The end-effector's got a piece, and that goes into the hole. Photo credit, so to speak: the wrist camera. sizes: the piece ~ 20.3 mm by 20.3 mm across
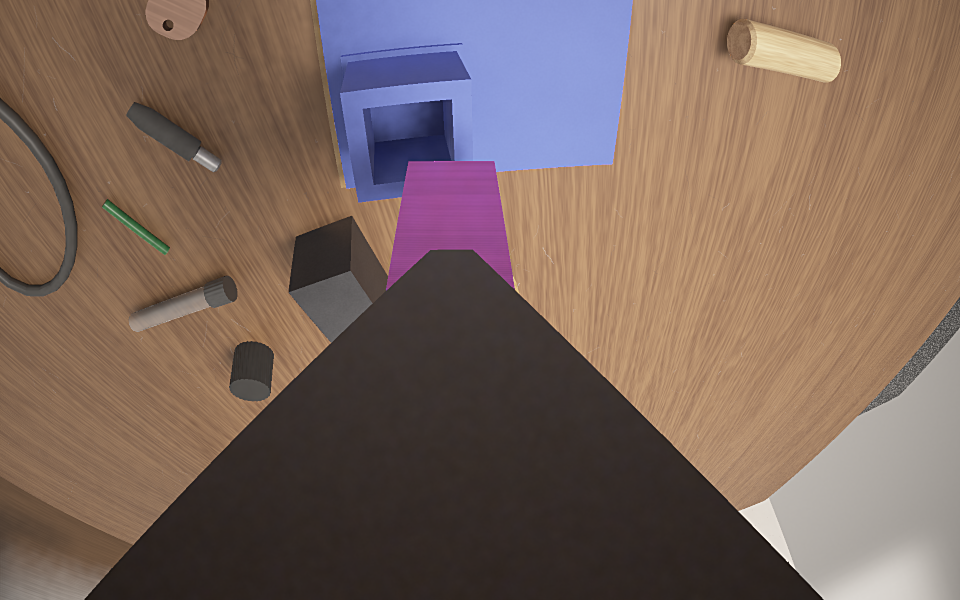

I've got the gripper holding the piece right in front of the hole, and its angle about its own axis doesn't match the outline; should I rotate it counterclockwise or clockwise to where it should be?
Rotate it 2.5° counterclockwise.
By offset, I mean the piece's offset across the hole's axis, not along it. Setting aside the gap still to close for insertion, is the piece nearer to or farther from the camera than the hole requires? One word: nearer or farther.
farther
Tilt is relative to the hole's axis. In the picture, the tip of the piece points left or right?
right
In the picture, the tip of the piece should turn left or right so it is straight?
left
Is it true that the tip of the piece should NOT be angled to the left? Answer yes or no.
no
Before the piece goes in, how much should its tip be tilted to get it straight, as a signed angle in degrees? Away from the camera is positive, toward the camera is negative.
-3.6°
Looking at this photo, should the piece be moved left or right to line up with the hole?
It should be moved left.
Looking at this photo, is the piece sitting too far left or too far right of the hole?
It's sitting too far right.
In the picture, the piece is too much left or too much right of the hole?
Too much right
